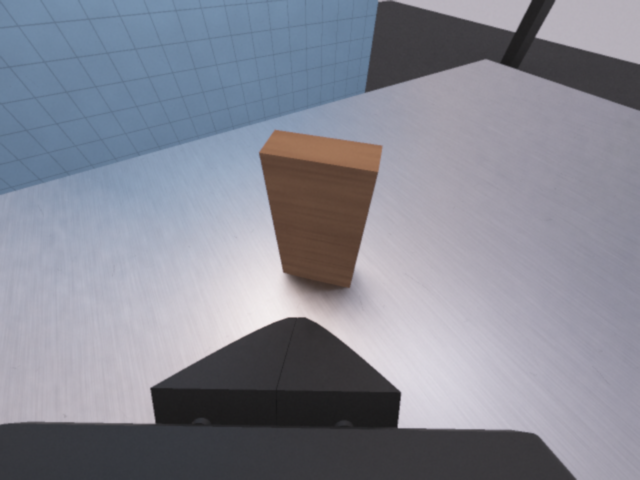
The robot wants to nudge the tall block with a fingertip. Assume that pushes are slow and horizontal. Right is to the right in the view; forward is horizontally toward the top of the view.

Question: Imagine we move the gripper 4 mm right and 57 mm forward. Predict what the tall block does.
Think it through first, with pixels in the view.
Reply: The push goes from (297, 330) to (308, 242).
In the view, it goes mostly up.
The center of mass is at (320, 225). Projected to the push's height, it's at (319, 257).
The push's line passes left of the center of mass.
Pushing up, left of the center of mass, turns it clockwise.
Answer: It slides, and turns clockwise by about 35° (seen from above).
